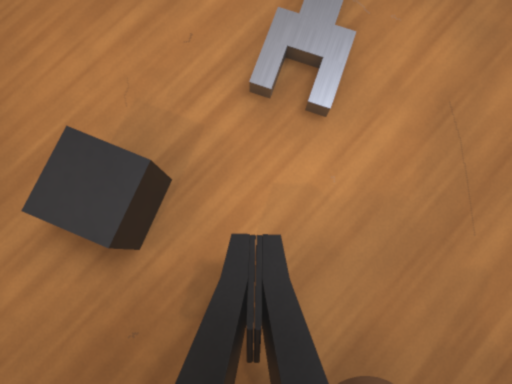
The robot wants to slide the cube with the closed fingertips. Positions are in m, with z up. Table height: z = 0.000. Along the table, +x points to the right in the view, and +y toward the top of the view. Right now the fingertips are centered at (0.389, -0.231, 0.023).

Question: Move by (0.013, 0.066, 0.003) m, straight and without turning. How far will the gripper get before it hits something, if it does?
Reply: All the way
